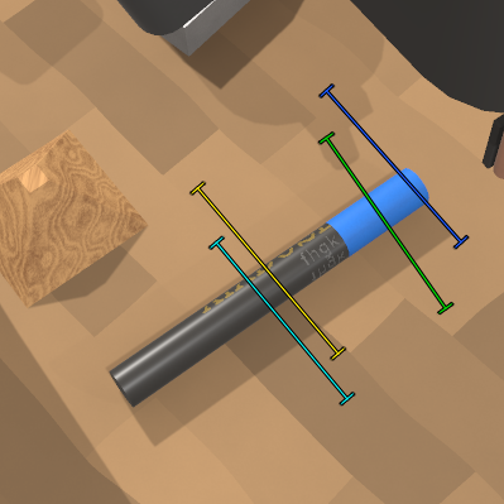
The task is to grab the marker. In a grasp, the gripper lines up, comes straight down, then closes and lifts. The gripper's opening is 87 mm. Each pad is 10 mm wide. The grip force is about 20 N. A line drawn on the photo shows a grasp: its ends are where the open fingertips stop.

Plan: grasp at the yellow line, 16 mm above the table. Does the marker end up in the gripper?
No.
